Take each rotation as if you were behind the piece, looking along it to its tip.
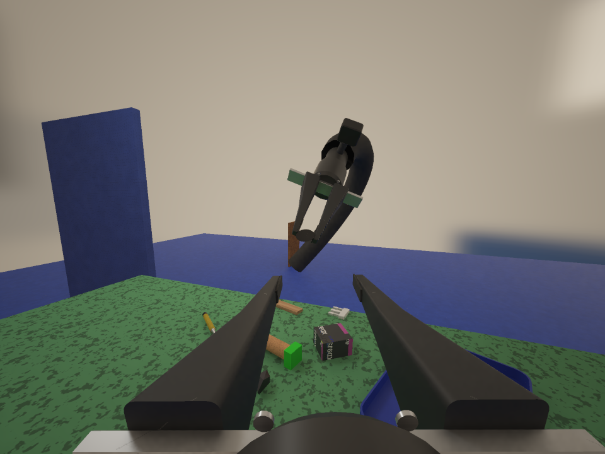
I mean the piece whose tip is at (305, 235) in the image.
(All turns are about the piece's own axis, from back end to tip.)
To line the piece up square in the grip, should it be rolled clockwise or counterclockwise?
counterclockwise
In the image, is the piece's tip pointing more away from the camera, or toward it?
toward
